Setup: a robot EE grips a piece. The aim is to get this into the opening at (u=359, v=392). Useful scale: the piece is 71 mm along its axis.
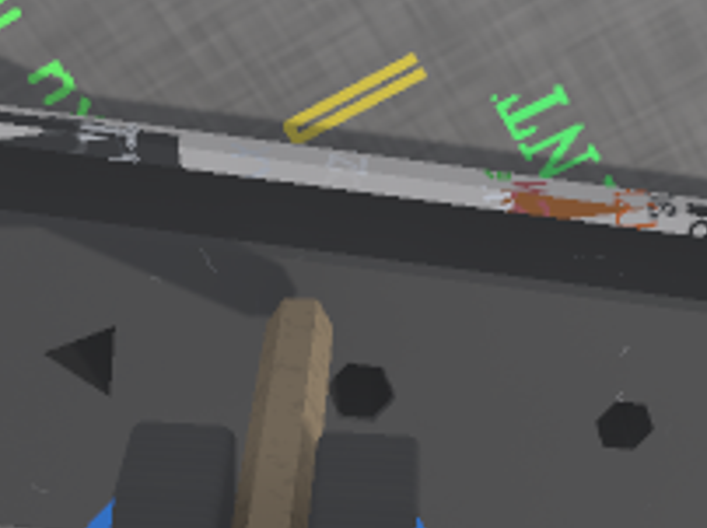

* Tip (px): [299, 325]
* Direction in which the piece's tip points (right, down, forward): [0.06, -0.58, 0.81]
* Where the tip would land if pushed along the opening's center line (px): [300, 306]
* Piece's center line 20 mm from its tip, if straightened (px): [296, 405]
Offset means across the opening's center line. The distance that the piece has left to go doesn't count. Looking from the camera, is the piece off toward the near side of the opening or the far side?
Near side
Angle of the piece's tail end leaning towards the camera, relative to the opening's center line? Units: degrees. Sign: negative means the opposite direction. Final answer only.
1
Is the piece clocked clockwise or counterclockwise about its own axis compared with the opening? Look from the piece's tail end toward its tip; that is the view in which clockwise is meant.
Counterclockwise
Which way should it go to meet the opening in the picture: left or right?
Right
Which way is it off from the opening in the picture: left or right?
Left
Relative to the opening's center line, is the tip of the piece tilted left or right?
Right
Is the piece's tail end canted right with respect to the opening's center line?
No
